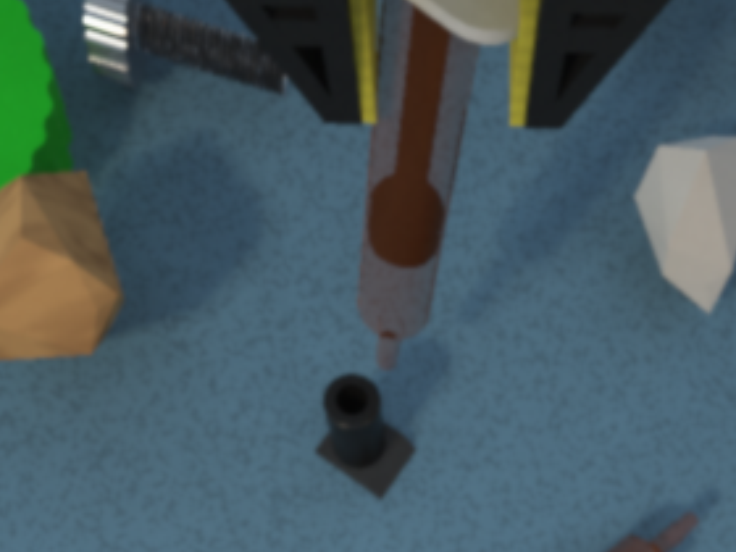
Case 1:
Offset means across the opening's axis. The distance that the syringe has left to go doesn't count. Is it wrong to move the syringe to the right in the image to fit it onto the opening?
Yes
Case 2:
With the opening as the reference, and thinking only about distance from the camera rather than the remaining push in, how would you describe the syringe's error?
Further from the camera than the target
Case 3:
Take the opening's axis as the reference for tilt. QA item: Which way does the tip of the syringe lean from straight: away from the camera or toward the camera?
The tip leans 4° toward the camera.
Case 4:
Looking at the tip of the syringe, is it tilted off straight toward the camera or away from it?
Toward
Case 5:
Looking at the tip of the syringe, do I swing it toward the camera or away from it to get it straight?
Away
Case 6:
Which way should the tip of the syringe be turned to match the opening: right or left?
Right
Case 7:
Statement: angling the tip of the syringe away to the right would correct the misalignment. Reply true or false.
true
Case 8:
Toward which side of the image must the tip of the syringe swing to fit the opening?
Right
